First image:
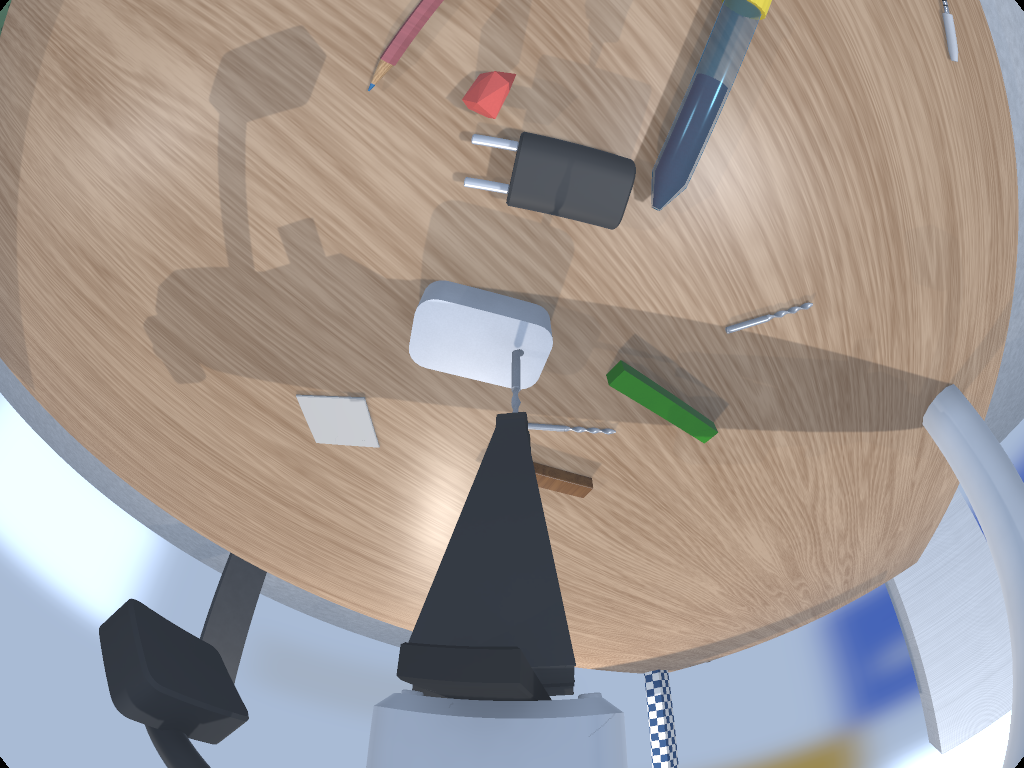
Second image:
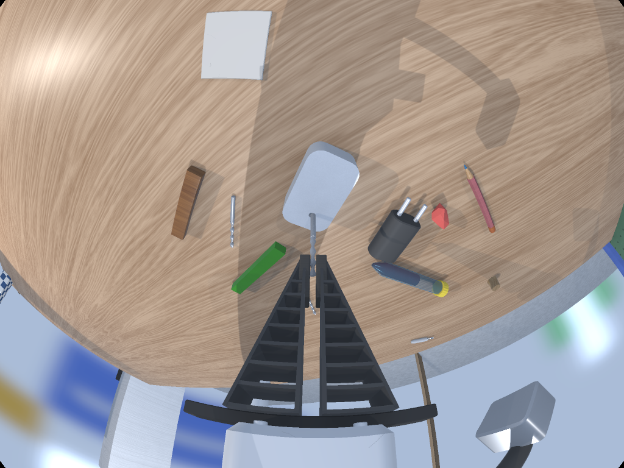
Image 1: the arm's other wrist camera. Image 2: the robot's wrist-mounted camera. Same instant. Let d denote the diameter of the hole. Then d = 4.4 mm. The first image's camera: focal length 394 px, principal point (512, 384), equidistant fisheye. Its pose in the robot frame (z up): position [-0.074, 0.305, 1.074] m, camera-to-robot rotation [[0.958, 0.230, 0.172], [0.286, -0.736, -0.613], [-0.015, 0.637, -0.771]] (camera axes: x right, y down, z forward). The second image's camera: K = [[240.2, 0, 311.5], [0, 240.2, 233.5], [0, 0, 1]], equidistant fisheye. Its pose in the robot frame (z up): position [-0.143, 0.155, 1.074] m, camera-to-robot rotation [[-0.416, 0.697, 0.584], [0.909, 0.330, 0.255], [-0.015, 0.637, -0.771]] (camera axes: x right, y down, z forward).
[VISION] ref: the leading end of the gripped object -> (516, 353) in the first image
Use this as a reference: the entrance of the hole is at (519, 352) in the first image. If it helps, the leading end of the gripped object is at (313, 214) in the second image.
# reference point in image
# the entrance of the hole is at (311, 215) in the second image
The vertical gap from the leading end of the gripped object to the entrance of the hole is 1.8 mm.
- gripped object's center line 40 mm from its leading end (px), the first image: (516, 409)
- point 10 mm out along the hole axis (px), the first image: (519, 365)
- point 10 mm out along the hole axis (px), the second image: (311, 222)
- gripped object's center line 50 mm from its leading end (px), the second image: (313, 260)
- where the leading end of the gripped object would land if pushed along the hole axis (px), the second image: (313, 213)
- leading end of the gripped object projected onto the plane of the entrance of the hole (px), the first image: (516, 350)
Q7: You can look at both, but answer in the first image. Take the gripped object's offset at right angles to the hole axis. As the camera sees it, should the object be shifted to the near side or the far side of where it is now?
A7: the far side
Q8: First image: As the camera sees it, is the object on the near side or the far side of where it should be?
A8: the near side
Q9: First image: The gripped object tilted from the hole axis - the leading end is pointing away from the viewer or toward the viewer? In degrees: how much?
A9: away, 1°
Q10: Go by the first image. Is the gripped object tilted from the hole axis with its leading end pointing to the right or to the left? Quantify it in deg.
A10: 0°
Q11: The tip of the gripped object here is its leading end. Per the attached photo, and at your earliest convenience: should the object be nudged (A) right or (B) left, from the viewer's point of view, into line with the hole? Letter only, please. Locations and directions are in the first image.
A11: A
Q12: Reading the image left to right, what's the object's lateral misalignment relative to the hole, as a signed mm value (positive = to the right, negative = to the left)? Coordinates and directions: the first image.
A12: -2 mm
